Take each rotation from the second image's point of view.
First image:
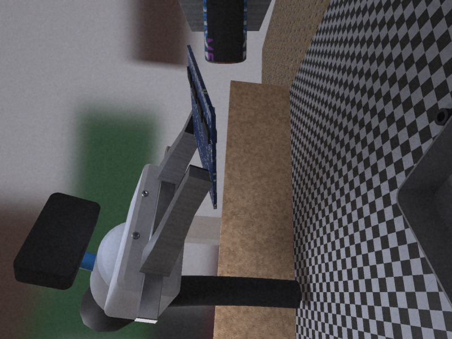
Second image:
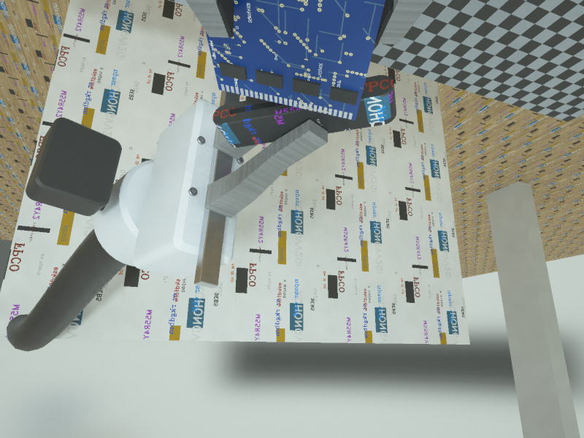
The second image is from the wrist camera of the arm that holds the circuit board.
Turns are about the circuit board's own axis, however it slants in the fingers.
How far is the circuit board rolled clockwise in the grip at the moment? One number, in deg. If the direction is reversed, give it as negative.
+13
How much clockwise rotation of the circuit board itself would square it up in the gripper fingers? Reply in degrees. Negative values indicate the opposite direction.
-13
